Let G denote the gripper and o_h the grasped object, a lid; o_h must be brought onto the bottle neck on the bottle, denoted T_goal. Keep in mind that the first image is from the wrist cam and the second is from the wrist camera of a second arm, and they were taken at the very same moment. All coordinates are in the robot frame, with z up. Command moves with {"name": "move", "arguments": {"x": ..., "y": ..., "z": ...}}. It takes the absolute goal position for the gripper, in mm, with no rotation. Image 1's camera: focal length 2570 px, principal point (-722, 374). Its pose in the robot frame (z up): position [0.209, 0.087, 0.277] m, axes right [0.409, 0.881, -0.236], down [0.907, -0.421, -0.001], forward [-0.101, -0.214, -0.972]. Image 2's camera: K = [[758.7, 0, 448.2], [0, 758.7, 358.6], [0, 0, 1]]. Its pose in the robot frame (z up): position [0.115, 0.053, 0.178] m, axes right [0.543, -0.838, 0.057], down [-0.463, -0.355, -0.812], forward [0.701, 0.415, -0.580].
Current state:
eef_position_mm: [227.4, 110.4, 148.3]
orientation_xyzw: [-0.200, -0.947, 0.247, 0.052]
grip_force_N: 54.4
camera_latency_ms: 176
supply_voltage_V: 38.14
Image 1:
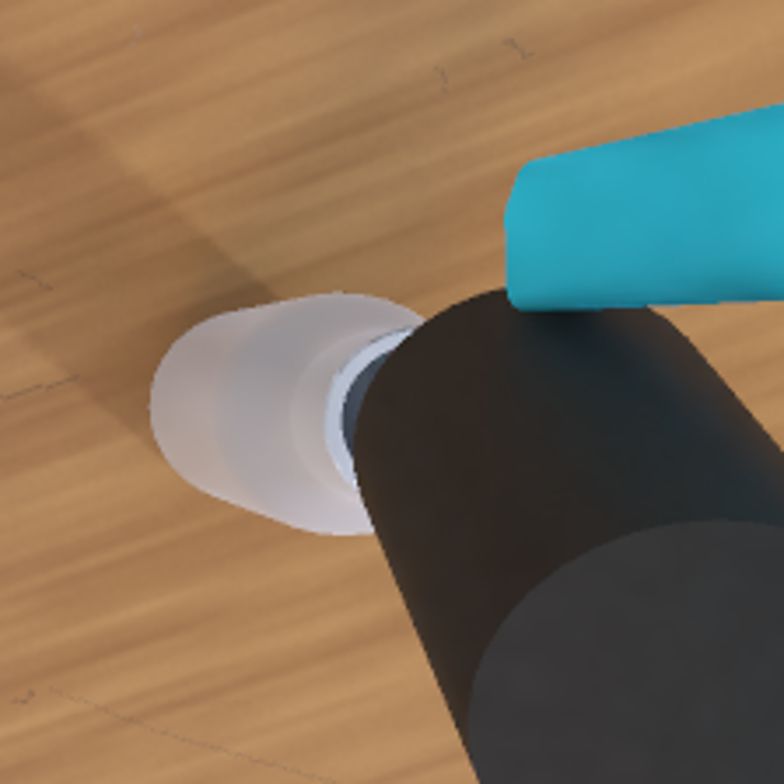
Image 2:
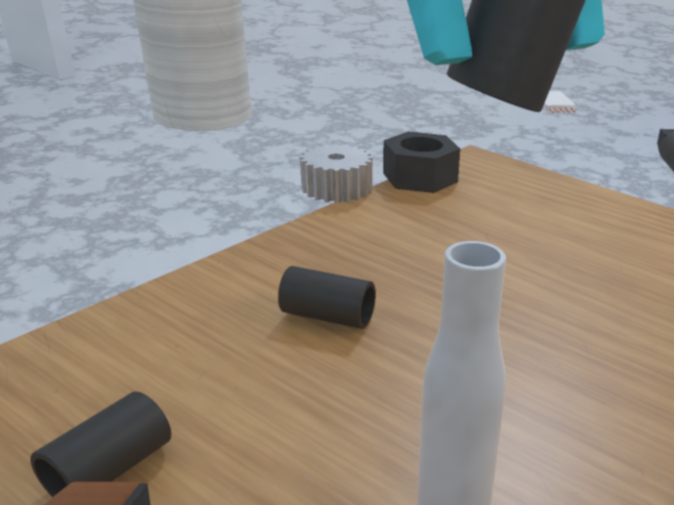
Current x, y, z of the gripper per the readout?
[227.4, 110.4, 148.3]
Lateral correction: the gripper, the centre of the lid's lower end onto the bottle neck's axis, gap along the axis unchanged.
{"name": "move", "arguments": {"x": 227.1, "y": 111.0, "z": 148.3}}
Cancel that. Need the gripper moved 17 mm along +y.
{"name": "move", "arguments": {"x": 227.4, "y": 127.4, "z": 148.3}}
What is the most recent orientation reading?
[-0.200, -0.947, 0.247, 0.052]
